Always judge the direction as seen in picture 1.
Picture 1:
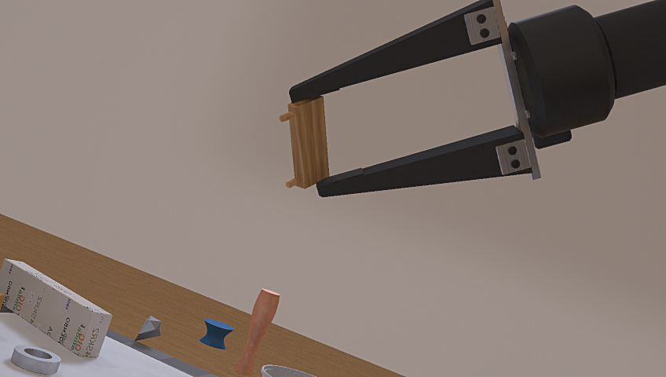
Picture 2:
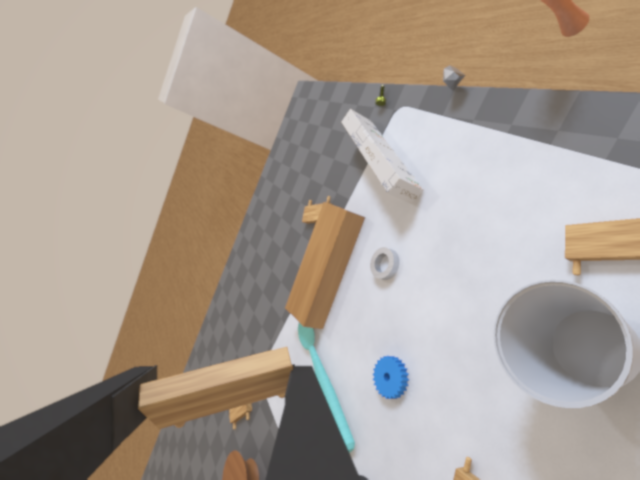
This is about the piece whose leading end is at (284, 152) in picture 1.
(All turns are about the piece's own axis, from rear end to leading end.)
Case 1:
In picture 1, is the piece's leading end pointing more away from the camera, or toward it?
toward
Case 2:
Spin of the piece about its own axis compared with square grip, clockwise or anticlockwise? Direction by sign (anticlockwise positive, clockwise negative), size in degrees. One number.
-16
